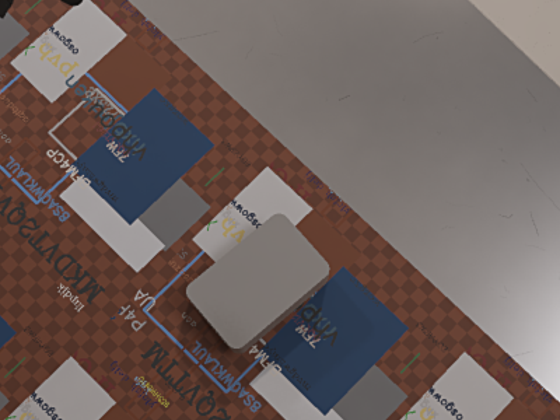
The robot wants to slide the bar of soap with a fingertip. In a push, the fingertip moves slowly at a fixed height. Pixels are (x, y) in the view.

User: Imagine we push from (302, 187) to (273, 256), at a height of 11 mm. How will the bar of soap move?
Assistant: It slides along with almost no turn.

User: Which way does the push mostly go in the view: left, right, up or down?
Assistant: down
